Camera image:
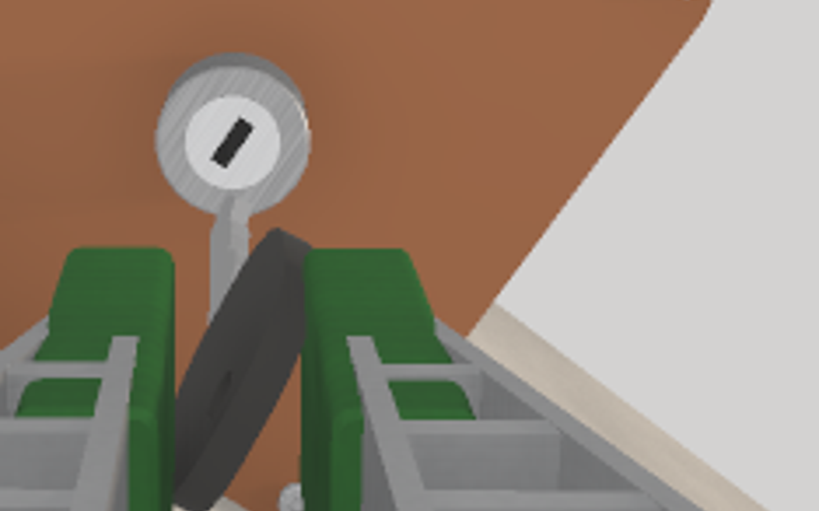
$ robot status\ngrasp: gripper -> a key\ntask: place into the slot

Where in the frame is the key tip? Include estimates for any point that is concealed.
(231, 204)
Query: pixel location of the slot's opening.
(232, 142)
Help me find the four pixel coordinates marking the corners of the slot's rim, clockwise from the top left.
(239, 116), (255, 127), (225, 168), (210, 158)
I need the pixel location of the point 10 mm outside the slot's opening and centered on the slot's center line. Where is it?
(230, 161)
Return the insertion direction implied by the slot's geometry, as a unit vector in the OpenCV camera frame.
[0.03, -0.15, 0.99]
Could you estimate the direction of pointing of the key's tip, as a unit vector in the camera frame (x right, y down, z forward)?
[0.00, -0.19, 0.98]
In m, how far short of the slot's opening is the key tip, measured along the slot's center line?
Can't tell exactly from nearly end-on: about 0.0100 to 0.0280 m. A side view would settle it.
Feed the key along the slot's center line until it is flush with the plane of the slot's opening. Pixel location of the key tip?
(235, 159)
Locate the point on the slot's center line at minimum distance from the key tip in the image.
(228, 186)
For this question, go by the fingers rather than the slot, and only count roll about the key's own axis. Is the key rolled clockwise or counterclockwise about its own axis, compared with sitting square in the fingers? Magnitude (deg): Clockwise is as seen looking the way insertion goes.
clockwise, 27°
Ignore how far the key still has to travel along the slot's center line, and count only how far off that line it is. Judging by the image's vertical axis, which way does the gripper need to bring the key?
Up
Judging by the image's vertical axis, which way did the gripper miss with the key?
Down
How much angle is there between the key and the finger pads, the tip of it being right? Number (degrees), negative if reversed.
0
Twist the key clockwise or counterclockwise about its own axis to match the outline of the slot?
clockwise
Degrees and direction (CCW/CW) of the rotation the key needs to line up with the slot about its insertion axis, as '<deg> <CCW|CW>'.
6 CW
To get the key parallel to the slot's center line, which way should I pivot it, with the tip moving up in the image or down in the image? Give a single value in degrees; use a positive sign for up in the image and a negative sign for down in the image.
-2
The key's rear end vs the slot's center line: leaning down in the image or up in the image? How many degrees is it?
down, 2°
